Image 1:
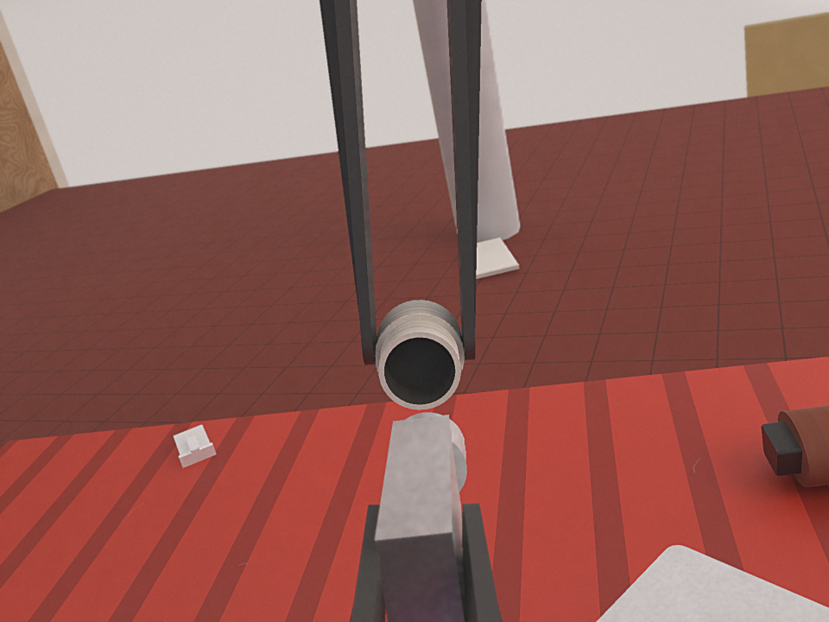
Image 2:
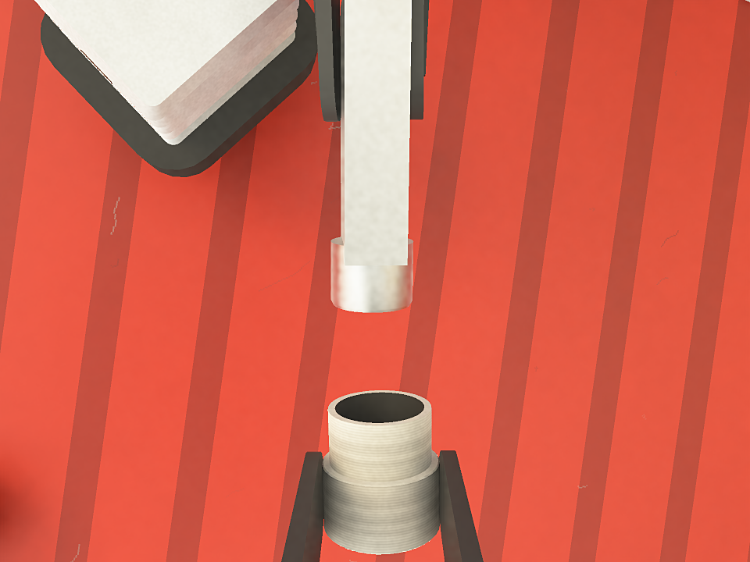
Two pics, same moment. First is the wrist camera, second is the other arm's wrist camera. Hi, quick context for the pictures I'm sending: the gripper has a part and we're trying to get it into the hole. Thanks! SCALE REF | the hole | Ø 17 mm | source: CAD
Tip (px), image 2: [371, 303]
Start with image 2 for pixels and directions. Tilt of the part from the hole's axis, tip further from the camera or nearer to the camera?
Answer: Further
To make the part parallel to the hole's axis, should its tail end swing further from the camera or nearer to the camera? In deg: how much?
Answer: Further, 2 degrees
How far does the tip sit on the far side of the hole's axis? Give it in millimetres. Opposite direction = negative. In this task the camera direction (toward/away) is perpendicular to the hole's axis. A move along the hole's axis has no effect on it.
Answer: 11.0
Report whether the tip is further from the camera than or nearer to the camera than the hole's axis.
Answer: Further
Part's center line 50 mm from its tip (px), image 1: [423, 570]
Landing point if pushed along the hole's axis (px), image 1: [427, 414]
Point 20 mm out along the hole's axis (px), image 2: [377, 303]
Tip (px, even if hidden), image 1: [428, 445]
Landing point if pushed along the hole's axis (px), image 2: [373, 388]
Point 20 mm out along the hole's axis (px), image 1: [420, 403]
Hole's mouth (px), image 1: [419, 371]
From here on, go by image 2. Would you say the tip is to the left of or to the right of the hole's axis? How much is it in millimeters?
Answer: Left, 1.1 mm
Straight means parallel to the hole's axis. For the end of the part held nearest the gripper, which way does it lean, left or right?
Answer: right
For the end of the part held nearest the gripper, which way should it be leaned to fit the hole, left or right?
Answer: left
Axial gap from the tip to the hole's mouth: 17.8 mm
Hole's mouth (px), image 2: [379, 406]
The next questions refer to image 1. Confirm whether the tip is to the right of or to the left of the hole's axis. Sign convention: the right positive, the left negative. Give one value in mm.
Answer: 1.5
